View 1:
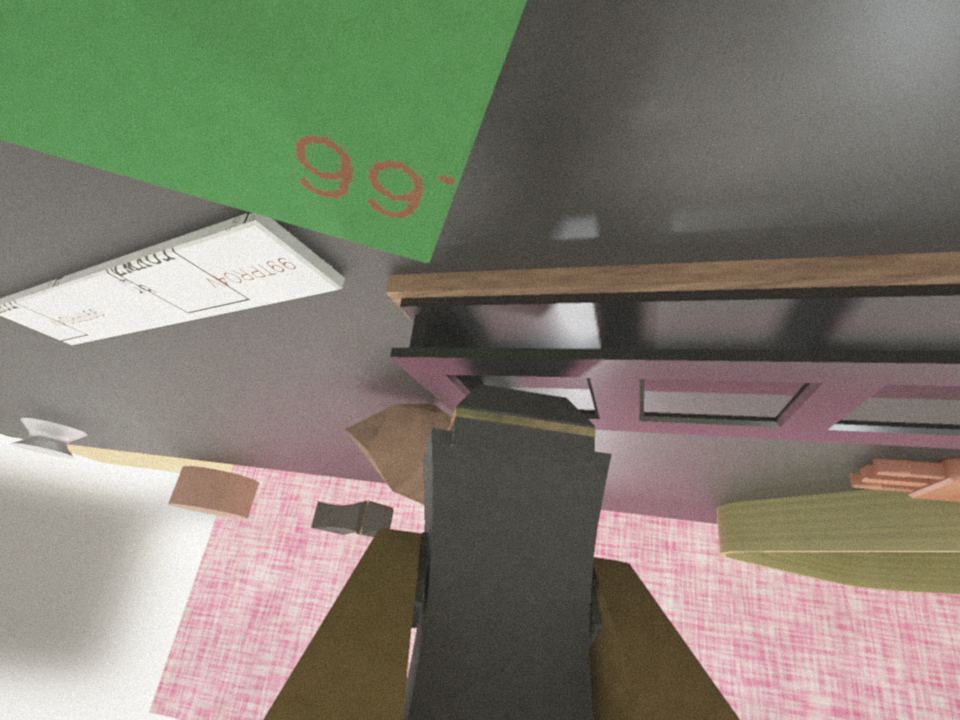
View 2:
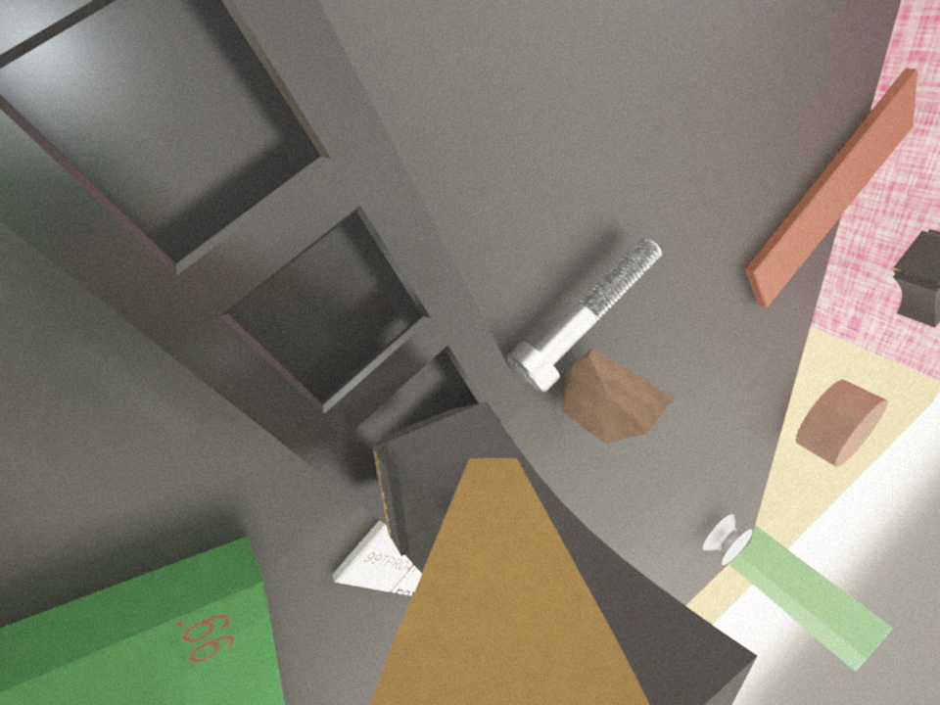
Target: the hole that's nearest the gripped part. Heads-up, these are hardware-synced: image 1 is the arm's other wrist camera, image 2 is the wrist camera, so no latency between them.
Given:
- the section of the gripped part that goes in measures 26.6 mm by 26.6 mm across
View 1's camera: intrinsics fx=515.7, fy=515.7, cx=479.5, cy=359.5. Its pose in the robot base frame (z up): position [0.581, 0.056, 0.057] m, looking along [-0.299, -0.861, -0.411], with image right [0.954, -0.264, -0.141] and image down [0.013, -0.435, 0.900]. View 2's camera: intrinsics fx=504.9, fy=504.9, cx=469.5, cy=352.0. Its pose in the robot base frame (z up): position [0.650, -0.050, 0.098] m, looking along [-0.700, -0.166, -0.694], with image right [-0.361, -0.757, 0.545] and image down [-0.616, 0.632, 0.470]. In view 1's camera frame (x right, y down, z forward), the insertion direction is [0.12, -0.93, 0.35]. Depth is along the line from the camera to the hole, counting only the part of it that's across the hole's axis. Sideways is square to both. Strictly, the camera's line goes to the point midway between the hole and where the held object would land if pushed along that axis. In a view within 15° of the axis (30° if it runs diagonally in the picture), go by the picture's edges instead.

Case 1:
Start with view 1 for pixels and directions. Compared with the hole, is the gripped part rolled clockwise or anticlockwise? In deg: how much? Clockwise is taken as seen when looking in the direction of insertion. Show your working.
Across its tip, its midline runs from (472, 399) to (553, 411)
Matched to the hole, that would run from (473, 405) to (554, 405)
So it's rolled about 25° clockwise
Final answer: Clockwise, 25°
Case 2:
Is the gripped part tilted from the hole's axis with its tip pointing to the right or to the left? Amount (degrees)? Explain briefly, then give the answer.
Tip at (513, 405)
50 mm back along its center line: (494, 674)
If it were straight, that would be at (486, 669)
The difference has a component of 8.6 px to the right
At about 5.64 px/mm, that's 8.6 / 5.64 = 1.5 mm
Its rear end leans asin(1.5 / 50) = 2° that way, so its tip points to the left
Final answer: Left, 2°
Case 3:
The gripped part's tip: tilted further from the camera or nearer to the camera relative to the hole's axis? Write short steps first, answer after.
If it were straight, the gripped part would be seen about 74° from end-on
It's seen about 69° from end-on
Its rear end leans 74 - 69 = 5° nearer to the camera, so its tip points further from the camera
Final answer: Further
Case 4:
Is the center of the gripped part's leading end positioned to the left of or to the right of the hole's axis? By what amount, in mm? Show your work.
Tip at (513, 405), hole at (528, 398)
Gap along the axis ≈ 3.4 mm
Pushed straight in, it lands at (514, 390)
Its miss has a component of 14.4 px to the left
Scale that way ≈ 4.51 px/mm
Offset = 14.4 / 4.51 = 3.2 mm
Final answer: Left, 3.2 mm
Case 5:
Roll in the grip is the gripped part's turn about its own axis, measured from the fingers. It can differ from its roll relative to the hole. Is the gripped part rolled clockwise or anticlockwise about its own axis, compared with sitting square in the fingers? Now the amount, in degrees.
0°
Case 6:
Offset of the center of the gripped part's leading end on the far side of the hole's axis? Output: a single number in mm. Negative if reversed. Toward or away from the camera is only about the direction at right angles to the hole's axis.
-5.0
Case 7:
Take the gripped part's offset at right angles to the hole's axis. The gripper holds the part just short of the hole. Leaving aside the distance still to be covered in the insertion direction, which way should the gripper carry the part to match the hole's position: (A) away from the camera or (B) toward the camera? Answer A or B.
A
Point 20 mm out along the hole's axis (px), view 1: (520, 488)
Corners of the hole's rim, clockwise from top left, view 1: (451, 376), (585, 379), (595, 418), (485, 413)
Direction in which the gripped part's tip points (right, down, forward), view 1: [0.09, -0.90, 0.43]
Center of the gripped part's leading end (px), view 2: (421, 451)
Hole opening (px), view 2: (427, 423)
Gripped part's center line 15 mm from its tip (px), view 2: (452, 492)
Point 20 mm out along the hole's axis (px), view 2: (477, 472)
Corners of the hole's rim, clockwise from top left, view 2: (353, 435), (446, 350), (487, 414), (410, 489)
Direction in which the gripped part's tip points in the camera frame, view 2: [-0.52, -0.44, 0.73]
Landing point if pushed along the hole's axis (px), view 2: (413, 443)
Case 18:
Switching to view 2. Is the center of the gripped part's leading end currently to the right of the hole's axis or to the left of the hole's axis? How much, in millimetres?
Left, 5.7 mm
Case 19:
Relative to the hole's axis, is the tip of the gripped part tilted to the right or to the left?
Right
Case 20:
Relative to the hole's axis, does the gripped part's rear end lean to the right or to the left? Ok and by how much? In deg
Left, 4°
